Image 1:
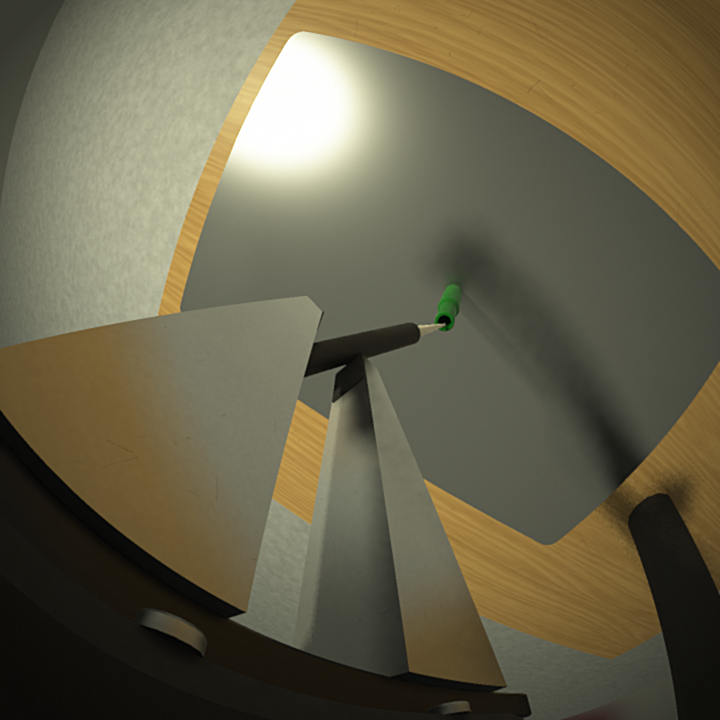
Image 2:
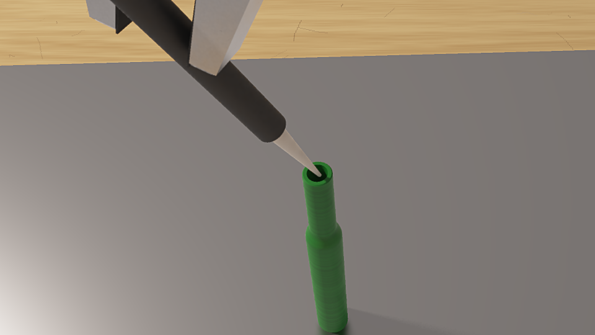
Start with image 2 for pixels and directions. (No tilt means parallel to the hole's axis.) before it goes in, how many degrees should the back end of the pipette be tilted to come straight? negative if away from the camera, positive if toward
-5.6°
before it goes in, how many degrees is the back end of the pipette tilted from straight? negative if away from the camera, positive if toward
+5.6°
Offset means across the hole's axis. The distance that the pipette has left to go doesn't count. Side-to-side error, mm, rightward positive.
1 mm
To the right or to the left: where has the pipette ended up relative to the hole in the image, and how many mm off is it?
To the right, 1 mm
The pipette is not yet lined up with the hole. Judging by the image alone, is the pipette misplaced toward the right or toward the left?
Toward the right
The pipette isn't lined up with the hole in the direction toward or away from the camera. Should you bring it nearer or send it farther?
Farther
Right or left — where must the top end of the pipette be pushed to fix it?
It must be pushed to the right.
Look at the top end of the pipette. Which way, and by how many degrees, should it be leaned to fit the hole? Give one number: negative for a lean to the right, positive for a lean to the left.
-22.9°
